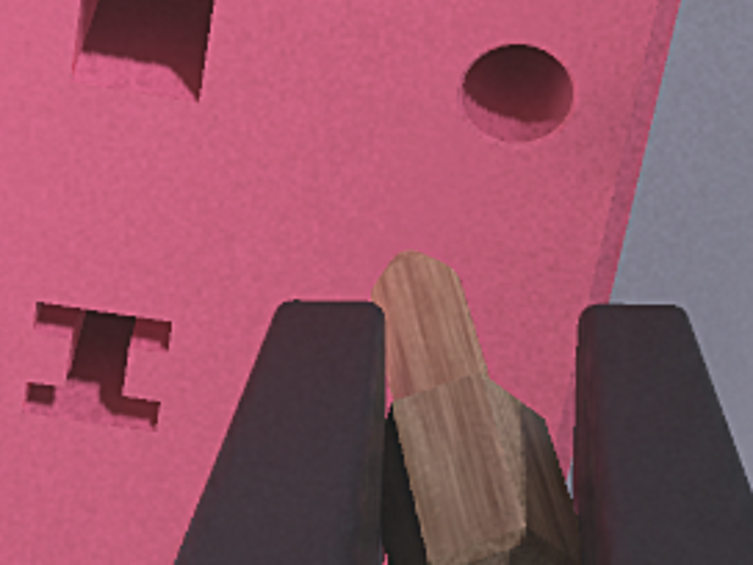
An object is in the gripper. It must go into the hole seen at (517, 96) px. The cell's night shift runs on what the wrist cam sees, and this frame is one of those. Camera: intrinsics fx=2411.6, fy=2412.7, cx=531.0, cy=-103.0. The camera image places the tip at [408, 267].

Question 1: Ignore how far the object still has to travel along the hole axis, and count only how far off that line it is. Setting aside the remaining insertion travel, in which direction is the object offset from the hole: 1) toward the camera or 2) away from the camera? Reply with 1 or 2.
2
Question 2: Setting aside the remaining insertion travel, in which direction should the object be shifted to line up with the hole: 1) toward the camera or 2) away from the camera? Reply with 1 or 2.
1
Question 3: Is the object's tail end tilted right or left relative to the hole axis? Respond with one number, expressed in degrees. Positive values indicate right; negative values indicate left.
10
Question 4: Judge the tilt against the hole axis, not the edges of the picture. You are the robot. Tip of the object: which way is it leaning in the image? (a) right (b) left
b
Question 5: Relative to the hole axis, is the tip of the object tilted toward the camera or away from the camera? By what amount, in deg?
0°
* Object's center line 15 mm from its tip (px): [449, 418]
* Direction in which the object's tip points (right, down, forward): [-0.19, -0.40, 0.90]
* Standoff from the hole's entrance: 10 mm
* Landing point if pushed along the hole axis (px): [414, 178]
